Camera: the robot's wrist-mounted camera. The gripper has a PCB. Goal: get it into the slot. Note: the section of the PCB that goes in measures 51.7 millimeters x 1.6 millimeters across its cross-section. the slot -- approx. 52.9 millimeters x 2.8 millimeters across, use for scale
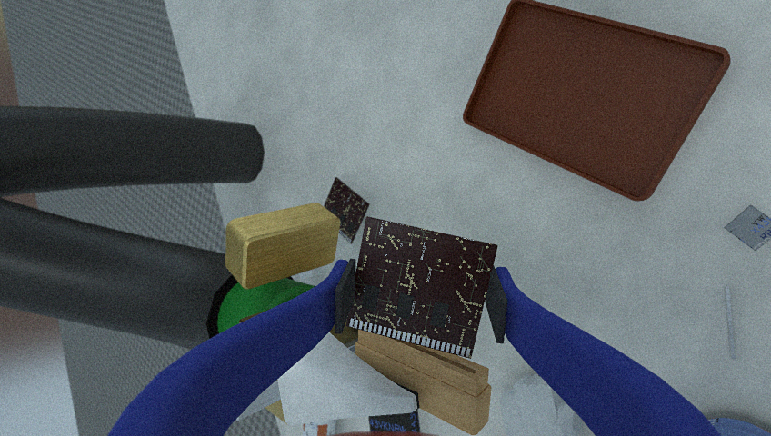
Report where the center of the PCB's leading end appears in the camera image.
(407, 341)
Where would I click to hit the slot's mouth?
(418, 347)
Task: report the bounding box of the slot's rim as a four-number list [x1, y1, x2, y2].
[368, 325, 477, 372]
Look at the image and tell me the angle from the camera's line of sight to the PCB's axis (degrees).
66°
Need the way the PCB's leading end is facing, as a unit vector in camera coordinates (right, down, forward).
[-0.19, 0.97, 0.17]
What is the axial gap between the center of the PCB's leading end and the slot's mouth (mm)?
6 mm
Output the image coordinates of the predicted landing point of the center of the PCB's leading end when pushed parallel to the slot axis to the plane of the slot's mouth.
(407, 354)
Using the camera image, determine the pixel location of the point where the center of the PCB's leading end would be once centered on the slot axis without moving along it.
(419, 334)
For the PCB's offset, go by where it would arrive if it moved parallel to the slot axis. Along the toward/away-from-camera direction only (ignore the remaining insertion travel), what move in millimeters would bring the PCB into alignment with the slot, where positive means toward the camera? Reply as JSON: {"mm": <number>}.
{"mm": -6}
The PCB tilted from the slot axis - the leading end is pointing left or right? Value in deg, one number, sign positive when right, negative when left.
-9
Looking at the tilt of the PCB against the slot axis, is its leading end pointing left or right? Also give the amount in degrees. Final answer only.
Left, 9°
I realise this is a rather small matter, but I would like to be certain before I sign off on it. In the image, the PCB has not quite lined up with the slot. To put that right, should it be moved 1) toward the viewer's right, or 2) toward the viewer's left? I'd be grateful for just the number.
1
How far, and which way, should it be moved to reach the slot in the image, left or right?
5 mm right
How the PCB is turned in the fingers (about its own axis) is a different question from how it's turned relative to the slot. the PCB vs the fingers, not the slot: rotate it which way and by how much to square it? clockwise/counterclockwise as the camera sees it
counterclockwise, 6°
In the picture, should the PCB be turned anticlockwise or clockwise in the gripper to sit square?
anticlockwise
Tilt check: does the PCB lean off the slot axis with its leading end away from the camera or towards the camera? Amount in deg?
Towards, 6°
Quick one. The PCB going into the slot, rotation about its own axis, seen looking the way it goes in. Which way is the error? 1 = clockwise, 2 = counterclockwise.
2
